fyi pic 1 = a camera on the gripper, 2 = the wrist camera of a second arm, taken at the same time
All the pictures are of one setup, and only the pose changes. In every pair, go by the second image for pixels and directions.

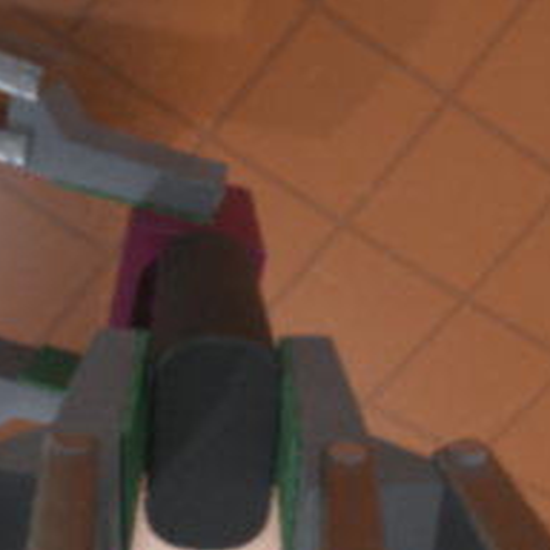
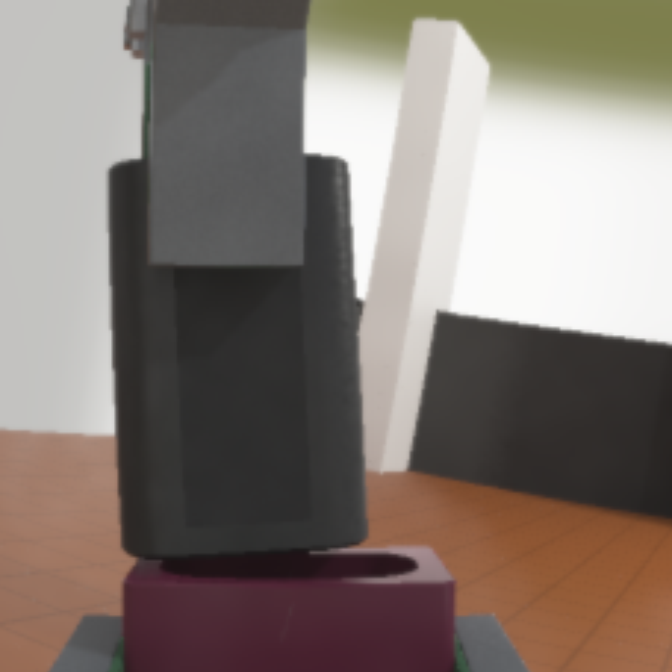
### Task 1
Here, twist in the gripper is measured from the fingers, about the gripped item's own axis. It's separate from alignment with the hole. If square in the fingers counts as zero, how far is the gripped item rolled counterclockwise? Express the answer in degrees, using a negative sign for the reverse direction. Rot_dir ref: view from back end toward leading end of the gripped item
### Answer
-2
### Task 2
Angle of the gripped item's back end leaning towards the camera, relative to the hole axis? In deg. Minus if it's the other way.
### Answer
0
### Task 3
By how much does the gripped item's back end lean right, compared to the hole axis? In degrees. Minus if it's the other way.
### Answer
-3
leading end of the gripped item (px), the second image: (244, 545)
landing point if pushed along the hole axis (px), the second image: (245, 559)
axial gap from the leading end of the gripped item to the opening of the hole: 2 mm

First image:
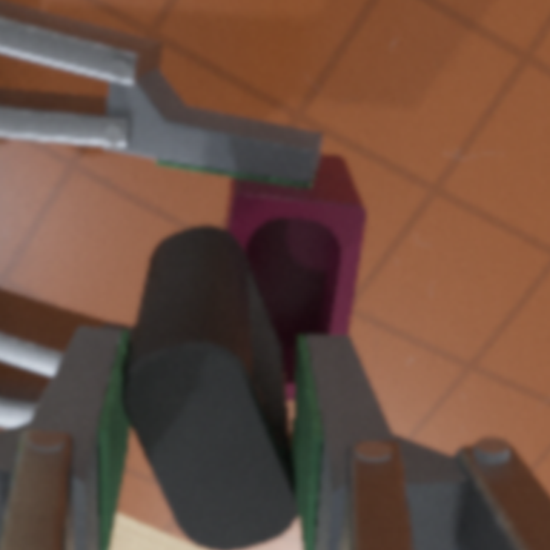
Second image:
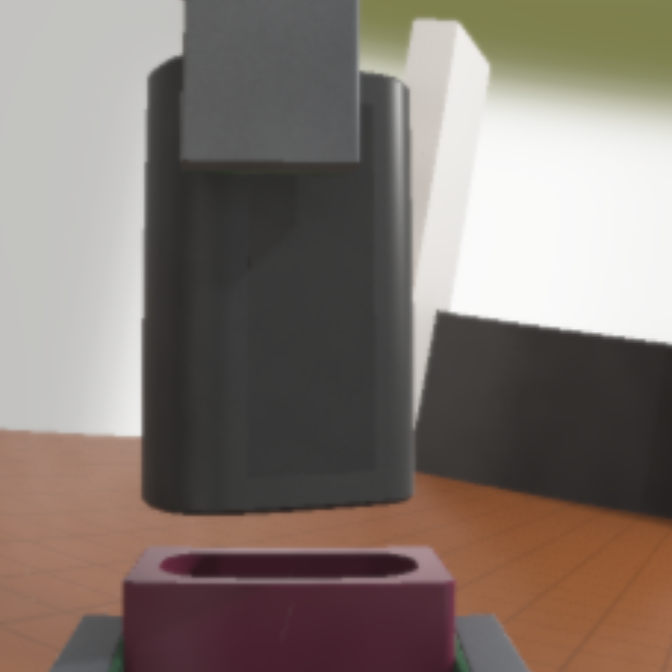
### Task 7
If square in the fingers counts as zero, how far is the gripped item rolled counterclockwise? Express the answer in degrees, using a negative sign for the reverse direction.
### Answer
+22
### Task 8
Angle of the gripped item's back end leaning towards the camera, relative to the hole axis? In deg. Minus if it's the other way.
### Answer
-1
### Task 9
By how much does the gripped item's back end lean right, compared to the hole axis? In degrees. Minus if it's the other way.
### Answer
0
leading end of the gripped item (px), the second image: (280, 503)
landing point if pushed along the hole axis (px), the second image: (280, 585)
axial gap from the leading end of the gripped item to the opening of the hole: 12 mm

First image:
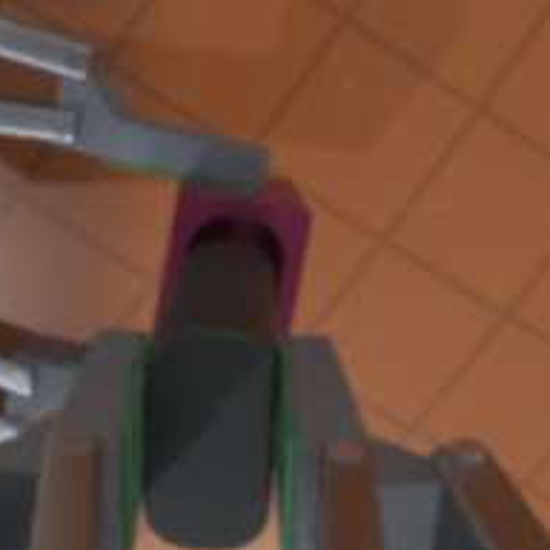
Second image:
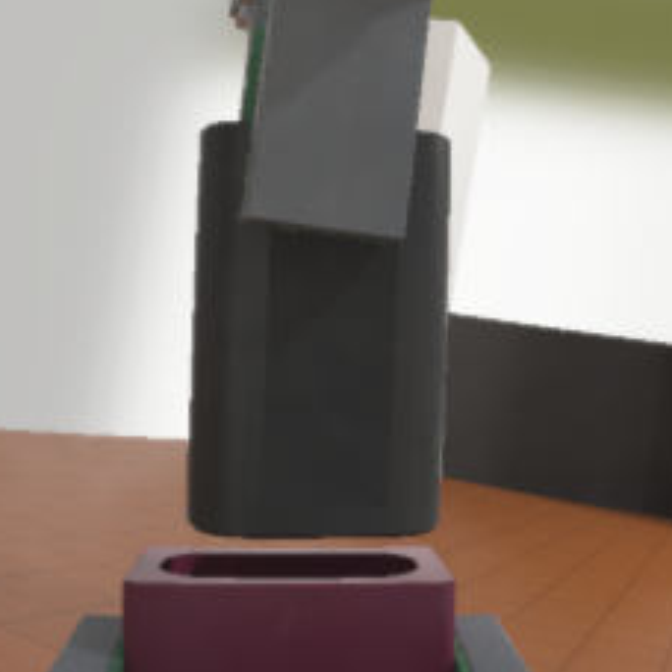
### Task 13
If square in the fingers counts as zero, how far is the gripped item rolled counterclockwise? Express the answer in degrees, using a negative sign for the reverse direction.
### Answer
0
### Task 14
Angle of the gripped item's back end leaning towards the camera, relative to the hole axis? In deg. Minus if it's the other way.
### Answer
+3
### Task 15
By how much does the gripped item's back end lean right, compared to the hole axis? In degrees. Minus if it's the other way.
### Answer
+2
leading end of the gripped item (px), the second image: (312, 525)
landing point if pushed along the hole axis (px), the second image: (312, 564)
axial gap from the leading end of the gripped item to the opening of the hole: 6 mm
